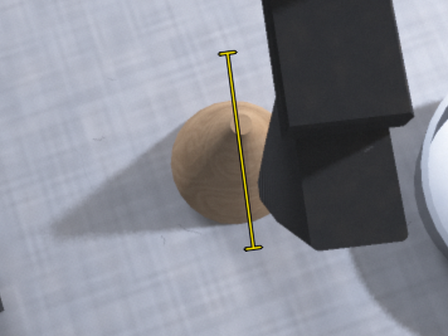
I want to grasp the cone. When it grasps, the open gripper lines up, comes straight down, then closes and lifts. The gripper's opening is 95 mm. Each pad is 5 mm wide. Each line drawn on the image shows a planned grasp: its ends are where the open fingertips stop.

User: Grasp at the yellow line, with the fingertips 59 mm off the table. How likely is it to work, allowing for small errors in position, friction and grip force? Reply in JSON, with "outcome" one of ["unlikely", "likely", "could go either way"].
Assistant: {"outcome": "likely"}
